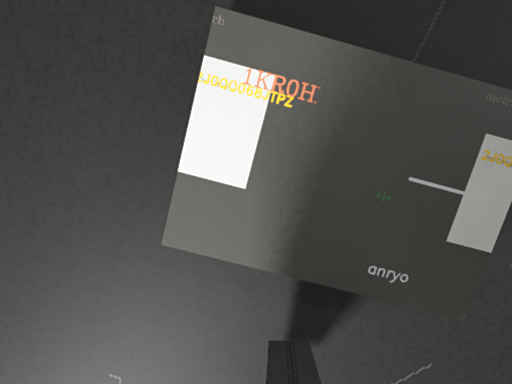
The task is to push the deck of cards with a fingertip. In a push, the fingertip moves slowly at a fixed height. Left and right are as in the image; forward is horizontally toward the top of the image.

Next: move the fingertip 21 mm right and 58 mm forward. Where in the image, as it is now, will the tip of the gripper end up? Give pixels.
(357, 198)

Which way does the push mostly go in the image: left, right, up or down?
up

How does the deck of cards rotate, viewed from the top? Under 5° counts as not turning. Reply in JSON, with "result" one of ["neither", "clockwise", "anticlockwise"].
{"result": "anticlockwise"}

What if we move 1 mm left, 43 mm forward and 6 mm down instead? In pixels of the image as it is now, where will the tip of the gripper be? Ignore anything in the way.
(285, 238)

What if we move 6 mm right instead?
(306, 363)
